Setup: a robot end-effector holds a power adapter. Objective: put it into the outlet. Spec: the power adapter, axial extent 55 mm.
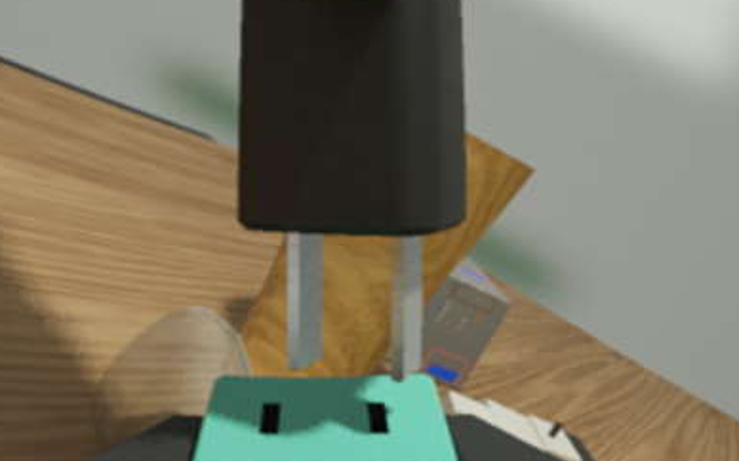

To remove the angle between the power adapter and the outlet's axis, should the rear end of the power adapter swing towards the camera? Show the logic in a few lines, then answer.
If it were straight, the power adapter would be seen about 59° from end-on
It's seen about 74° from end-on
Its rear end leans 74 - 59 = 15° away from the camera, so its tip points towards the camera
So: yes
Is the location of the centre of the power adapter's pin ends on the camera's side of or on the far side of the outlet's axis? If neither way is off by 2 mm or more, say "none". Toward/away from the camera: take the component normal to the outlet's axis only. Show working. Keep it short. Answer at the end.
Tip at [354, 371], outlet at [324, 418]
Gap along the axis ≈ 6.1 mm
Pushed straight in, it lands at [353, 413]
Its miss has a component of 5.7 px away from the camera
Scale that way ≈ 4.54 px/mm
Offset = 5.7 / 4.54 = 1.3 mm
So: none
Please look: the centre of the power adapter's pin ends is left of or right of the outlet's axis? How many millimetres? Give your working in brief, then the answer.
Tip at [354, 371], outlet at [324, 418]
Gap along the axis ≈ 6.1 mm
Pushed straight in, it lands at [353, 413]
Its miss has a component of 29.1 px right
Scale that way ≈ 8.43 px/mm
Offset = 29.1 / 8.43 = 3.5 mm
So: right, 3.5 mm
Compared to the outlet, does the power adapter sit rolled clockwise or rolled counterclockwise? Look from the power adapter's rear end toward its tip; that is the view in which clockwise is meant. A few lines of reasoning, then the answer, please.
Across its tip, its midline runs from [299, 364] to [412, 376]
Matched to the outlet, that would run from [293, 371] to [414, 369]
So it's rolled about 25° clockwise
So: clockwise
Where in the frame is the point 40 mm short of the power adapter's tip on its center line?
[354, 33]
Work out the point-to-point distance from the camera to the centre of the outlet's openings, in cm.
8.8 cm
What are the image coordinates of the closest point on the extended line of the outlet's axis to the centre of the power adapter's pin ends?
[324, 376]
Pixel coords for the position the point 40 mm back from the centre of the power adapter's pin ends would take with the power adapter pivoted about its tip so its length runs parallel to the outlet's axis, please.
[358, 27]
